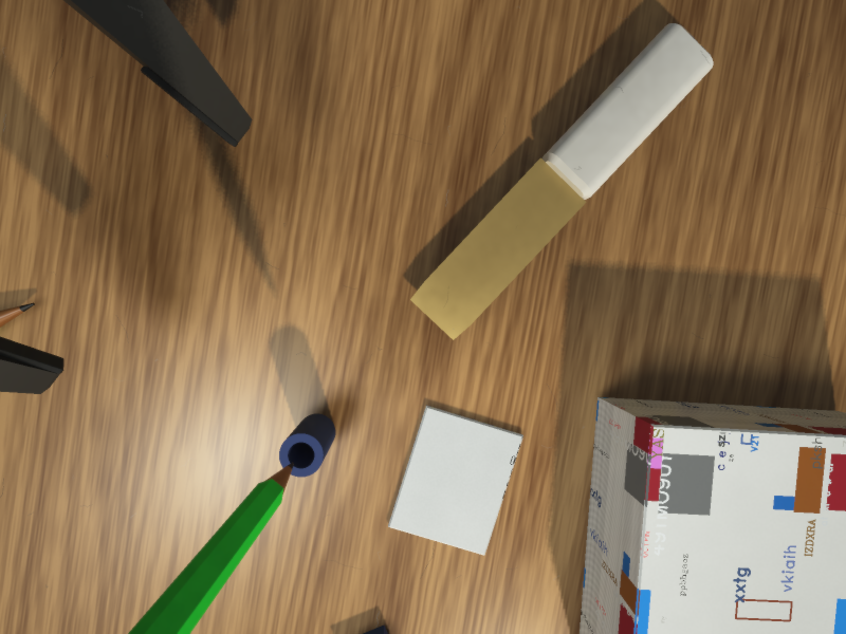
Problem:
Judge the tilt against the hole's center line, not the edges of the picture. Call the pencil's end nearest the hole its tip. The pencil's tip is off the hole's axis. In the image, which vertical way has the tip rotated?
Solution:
Up
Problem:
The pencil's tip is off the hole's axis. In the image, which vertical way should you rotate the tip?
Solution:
Down
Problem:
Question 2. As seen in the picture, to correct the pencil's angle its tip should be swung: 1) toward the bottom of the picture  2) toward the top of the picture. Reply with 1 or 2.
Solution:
1
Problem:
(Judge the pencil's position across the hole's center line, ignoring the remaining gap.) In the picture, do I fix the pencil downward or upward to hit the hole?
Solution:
Fix it downward in the picture.
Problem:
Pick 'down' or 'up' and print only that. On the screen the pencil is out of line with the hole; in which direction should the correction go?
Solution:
down
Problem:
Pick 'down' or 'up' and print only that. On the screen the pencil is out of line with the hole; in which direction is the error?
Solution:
up
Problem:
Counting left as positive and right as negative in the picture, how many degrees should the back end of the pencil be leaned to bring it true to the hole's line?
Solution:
-5°
